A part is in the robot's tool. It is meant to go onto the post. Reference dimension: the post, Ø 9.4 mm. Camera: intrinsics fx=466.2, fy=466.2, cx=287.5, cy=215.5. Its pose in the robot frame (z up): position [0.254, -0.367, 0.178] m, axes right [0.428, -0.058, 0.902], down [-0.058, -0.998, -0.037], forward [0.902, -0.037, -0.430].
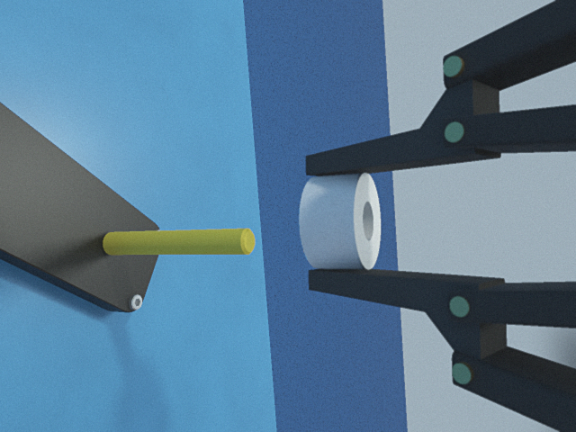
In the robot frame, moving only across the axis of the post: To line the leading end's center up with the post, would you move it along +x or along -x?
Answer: +x
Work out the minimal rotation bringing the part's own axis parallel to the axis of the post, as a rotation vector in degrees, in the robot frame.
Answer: [0, 0, 0]
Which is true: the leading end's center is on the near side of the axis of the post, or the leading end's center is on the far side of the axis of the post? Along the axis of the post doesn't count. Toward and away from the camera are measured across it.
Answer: Near side
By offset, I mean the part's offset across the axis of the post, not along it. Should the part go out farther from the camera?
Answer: Yes
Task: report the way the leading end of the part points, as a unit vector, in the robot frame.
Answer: [0.00, 0.00, -1.00]
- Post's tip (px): (249, 241)
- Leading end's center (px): (317, 222)
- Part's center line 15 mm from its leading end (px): (362, 221)
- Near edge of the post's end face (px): (244, 241)
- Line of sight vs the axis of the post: 60 deg
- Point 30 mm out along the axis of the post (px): (330, 240)
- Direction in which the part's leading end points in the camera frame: [-0.90, 0.04, 0.43]
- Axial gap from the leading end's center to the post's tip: 2.69 cm
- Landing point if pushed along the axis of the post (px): (245, 225)
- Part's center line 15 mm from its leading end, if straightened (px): (362, 221)
